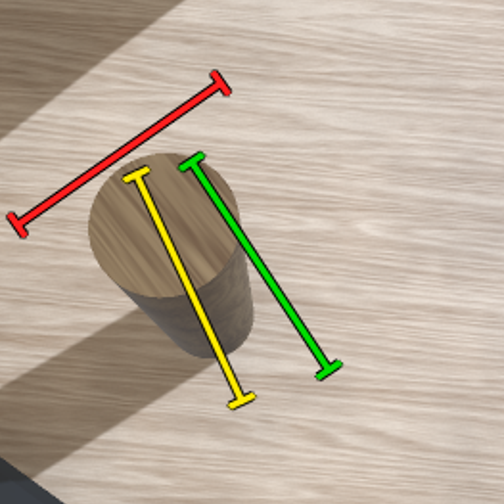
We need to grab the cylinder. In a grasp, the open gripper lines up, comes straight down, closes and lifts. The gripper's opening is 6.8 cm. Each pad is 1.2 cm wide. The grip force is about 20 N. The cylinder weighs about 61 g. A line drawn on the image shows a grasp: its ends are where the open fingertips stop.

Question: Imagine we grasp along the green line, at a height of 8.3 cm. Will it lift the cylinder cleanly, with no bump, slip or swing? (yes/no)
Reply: no
